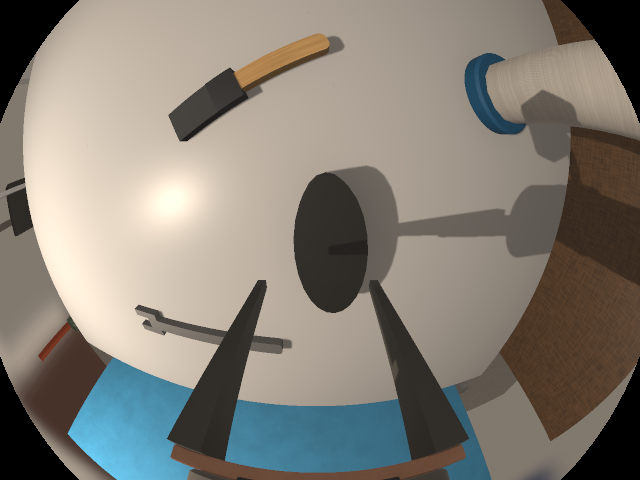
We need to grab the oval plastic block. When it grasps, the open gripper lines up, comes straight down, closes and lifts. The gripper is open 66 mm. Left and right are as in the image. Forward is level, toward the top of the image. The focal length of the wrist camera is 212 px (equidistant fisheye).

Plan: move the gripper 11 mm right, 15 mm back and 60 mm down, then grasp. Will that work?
Yes
